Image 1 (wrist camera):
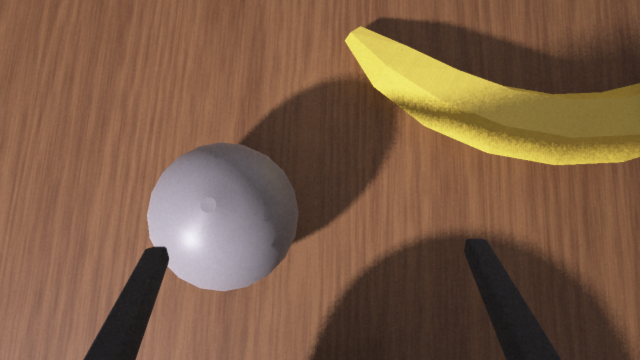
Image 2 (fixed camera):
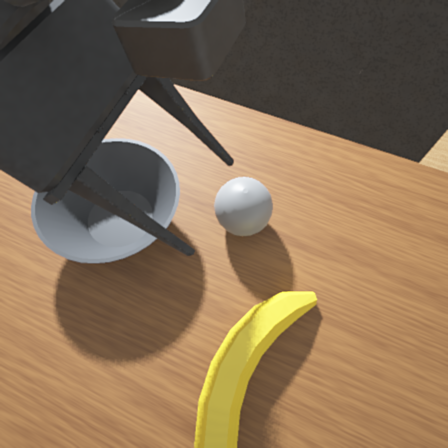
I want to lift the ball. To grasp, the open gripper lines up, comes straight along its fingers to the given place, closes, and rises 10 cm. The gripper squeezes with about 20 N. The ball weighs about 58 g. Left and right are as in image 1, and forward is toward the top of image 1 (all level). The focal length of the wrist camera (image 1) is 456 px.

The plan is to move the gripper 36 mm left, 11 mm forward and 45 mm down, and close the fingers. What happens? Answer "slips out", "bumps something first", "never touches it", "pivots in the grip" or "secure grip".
secure grip
